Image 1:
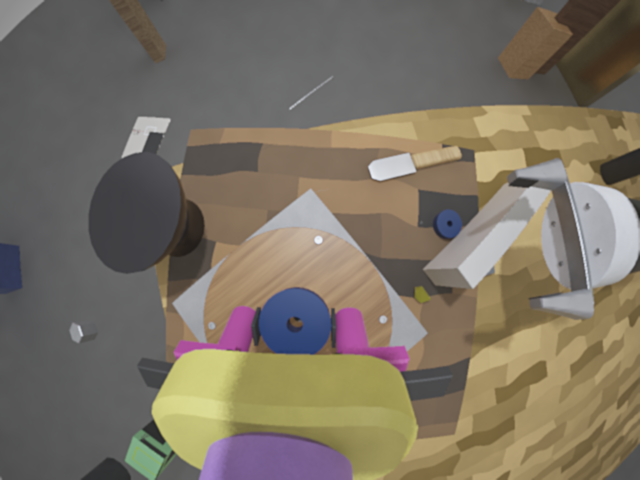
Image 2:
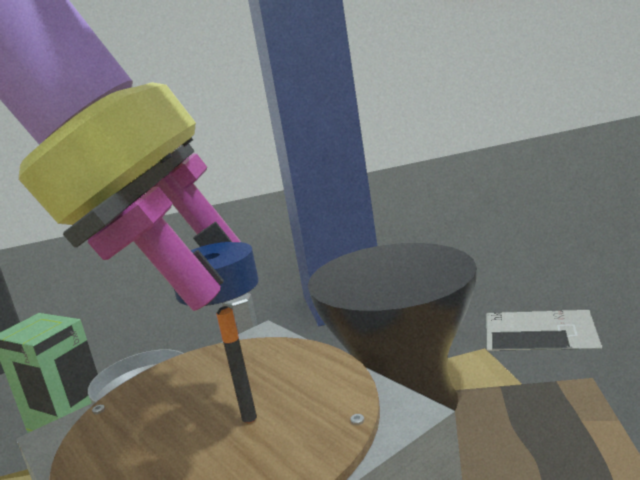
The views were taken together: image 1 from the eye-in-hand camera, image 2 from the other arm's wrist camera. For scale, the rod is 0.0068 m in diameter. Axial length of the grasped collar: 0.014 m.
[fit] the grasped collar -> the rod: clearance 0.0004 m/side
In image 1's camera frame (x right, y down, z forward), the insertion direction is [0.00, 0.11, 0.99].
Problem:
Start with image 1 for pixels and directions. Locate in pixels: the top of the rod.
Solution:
x=299, y=316
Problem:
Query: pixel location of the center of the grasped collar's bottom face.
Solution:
x=297, y=319
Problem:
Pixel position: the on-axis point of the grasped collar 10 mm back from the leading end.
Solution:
x=295, y=323
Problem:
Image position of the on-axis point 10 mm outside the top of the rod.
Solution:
x=297, y=319
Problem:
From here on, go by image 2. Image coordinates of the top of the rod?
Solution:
x=223, y=308
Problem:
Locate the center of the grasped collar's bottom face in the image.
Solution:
x=217, y=288
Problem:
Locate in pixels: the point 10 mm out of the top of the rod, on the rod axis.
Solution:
x=218, y=286
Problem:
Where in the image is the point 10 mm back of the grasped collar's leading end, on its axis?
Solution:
x=212, y=265
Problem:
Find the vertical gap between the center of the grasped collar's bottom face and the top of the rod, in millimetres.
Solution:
9 mm
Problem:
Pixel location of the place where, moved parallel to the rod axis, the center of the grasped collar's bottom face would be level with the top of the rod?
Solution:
x=222, y=308
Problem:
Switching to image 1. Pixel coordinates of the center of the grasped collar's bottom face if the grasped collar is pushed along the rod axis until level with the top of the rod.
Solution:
x=298, y=316
